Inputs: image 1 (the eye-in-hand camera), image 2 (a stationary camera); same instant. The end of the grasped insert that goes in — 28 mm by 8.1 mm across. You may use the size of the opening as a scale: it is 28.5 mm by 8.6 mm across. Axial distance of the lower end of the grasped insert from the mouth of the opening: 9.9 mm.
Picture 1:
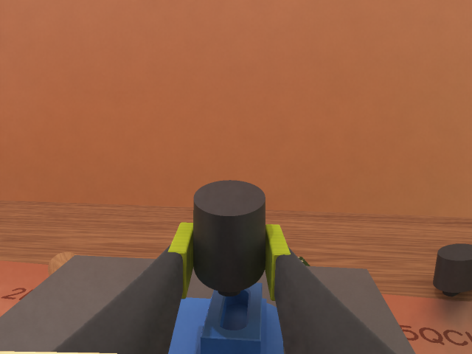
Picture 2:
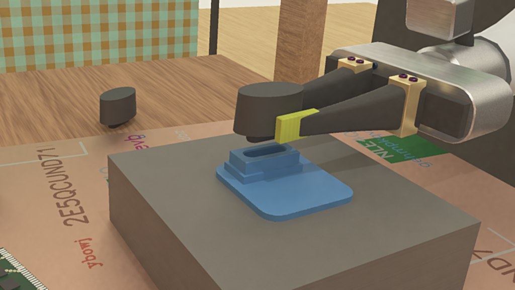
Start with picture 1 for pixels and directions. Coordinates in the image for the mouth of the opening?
(235, 306)
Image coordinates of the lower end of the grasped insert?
(229, 277)
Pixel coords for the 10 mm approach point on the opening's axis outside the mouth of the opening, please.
(235, 279)
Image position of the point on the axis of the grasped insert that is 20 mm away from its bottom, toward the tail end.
(229, 223)
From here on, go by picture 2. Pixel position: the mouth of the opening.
(265, 150)
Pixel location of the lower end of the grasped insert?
(266, 137)
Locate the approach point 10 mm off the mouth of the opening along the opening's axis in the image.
(266, 135)
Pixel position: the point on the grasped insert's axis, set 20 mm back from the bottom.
(269, 105)
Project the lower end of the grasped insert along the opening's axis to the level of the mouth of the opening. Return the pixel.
(264, 153)
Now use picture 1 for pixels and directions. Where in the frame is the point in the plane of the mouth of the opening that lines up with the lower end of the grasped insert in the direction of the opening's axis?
(229, 302)
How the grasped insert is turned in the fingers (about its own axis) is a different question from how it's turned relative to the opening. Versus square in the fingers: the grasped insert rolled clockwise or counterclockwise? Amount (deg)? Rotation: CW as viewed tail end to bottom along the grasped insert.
0°
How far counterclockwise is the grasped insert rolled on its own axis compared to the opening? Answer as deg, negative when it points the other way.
5
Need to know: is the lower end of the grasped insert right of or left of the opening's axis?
Left
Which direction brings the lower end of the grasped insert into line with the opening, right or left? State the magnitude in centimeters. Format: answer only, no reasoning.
0.23 cm right
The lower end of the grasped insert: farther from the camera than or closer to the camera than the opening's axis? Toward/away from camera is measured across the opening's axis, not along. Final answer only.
Farther
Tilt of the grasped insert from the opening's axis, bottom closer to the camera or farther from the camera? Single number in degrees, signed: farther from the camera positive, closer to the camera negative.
1
